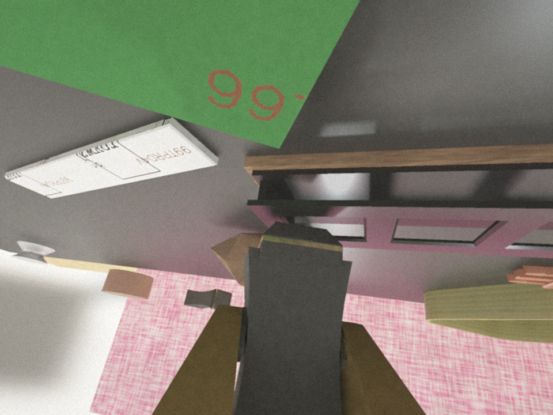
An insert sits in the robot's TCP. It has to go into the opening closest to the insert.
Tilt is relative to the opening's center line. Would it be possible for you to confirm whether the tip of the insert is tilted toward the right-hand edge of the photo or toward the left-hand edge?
It is tilted toward the left-hand edge.
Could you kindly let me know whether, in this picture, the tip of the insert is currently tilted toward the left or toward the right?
The tip is tilted toward the left.
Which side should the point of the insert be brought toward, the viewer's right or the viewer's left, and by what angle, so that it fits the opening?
The viewer's right, 2°
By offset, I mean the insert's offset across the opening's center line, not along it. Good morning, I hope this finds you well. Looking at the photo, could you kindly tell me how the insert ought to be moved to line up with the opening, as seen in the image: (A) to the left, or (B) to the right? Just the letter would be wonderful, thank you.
B
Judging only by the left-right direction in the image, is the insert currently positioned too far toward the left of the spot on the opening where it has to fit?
Yes
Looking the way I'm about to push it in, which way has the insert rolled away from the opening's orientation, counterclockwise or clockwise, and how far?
Clockwise, 25°.
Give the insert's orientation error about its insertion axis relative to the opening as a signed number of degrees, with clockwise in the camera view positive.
25°
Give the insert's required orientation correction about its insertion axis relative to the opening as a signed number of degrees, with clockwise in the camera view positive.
-25°
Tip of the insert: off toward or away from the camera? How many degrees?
Away, 5°
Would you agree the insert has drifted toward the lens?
Yes
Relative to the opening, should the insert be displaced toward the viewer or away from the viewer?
Away from the viewer
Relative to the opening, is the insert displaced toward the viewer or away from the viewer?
Toward the viewer
